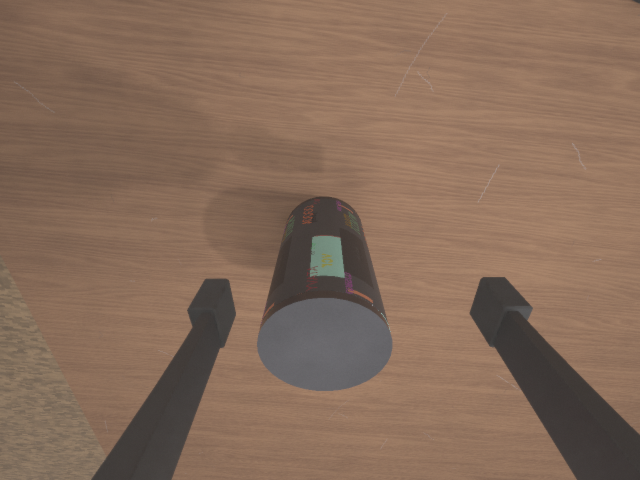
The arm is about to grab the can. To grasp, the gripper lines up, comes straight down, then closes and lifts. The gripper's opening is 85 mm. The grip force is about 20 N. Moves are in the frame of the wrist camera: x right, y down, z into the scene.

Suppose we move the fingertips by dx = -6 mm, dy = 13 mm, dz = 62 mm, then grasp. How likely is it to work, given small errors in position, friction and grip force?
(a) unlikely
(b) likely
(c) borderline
b

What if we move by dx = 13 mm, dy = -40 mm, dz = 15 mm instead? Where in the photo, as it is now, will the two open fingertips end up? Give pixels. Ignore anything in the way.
(275, 192) and (486, 190)

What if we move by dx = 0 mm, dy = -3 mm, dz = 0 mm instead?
(233, 288) and (474, 287)

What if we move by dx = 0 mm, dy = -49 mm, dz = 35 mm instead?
(255, 181) and (434, 179)

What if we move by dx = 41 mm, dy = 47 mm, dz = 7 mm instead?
(346, 417) and (571, 418)

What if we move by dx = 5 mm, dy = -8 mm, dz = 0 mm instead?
(247, 275) and (488, 273)

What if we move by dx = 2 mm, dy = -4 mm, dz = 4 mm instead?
(241, 285) and (474, 283)

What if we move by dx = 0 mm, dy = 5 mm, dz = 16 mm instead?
(245, 302) and (454, 301)

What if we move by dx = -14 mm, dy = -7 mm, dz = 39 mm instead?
(228, 267) and (402, 265)
